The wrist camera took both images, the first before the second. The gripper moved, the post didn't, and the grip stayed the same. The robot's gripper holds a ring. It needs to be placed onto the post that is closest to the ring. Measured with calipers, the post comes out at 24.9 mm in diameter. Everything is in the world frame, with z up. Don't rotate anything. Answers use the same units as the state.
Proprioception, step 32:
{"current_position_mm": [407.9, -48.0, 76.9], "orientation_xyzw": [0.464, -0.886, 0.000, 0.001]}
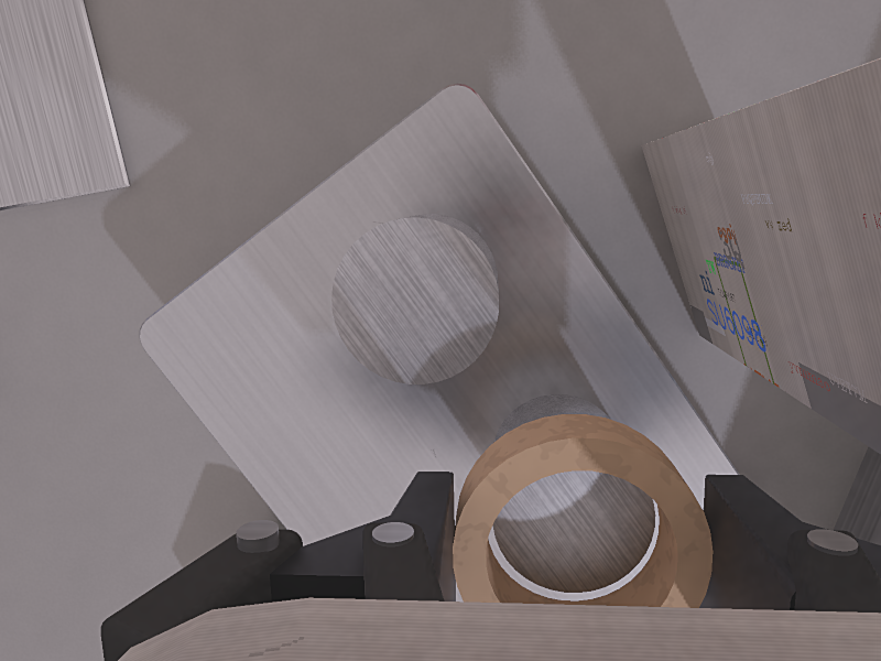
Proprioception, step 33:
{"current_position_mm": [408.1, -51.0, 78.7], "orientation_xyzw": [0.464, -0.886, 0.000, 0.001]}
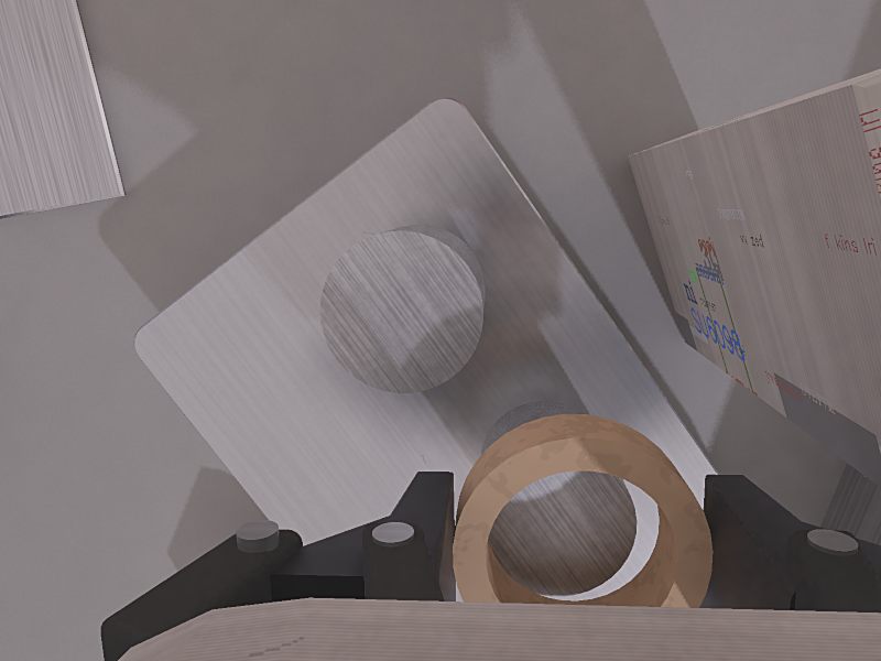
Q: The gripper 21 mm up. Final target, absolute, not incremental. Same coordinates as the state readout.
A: [408.1, -51.0, 99.7]

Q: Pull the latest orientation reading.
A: [0.464, -0.886, 0.000, 0.001]

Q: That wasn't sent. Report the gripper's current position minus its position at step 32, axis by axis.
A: [0.2, -3.0, 1.8]
